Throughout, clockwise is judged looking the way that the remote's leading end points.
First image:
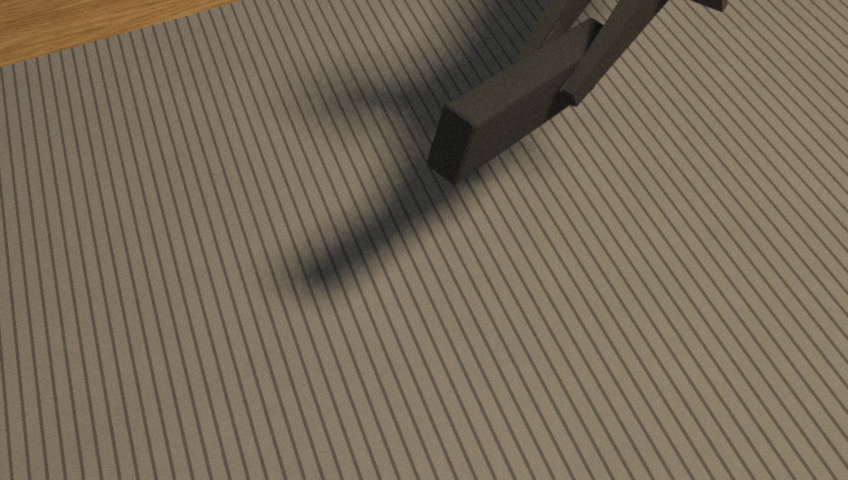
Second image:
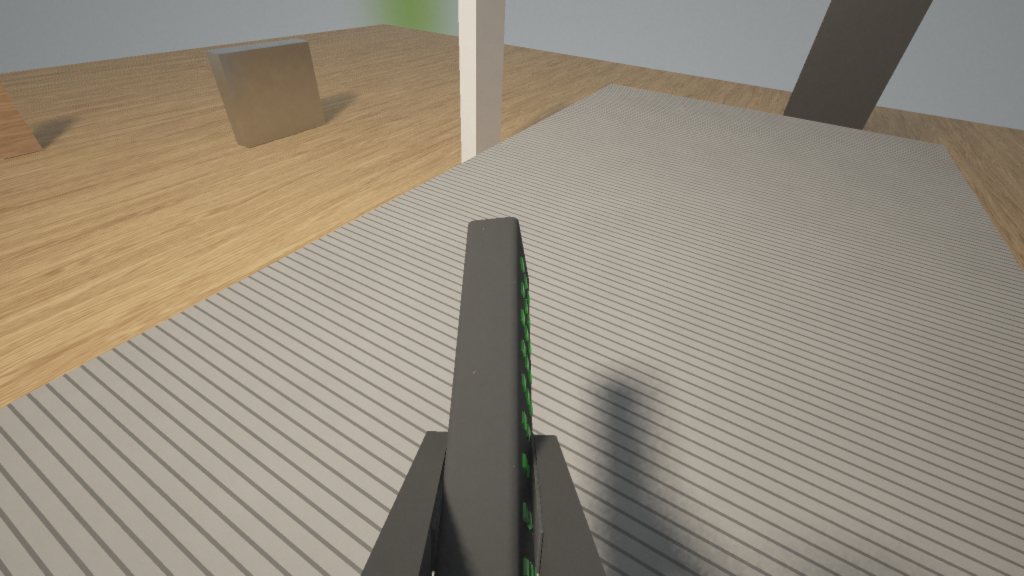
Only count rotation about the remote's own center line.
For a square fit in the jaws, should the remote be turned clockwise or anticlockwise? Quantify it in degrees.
11 degrees clockwise

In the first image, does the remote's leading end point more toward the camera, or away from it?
Toward
